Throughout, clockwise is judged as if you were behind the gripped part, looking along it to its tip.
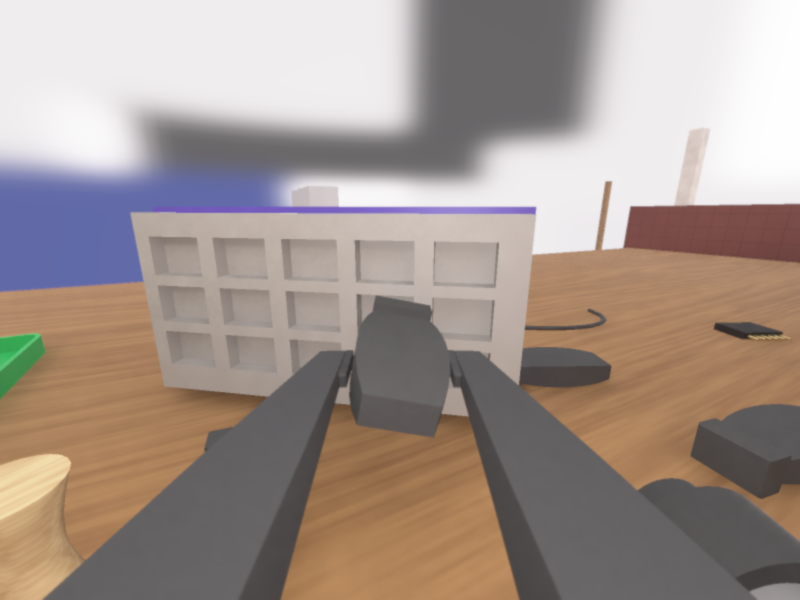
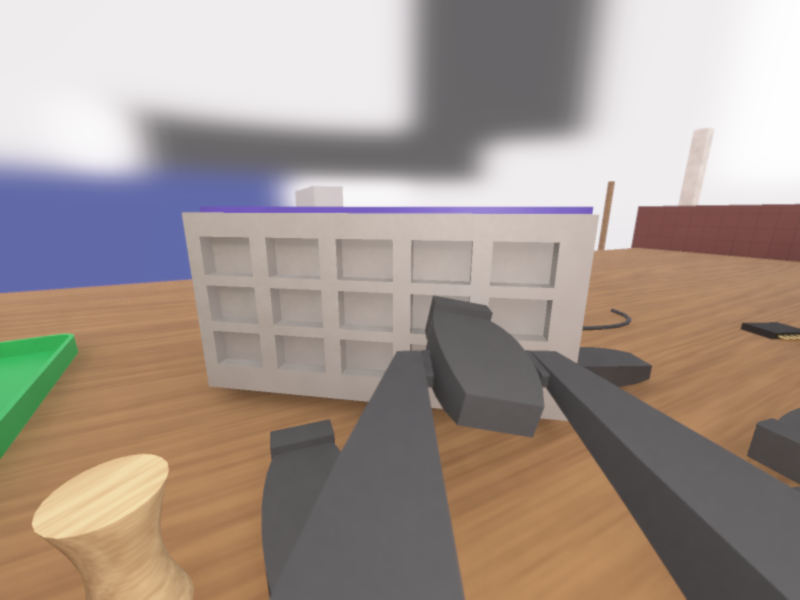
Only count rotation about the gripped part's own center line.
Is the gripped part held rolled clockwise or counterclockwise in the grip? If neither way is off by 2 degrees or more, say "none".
clockwise

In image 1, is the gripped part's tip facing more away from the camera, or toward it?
away

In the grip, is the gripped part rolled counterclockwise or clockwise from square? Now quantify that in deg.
clockwise, 11 degrees
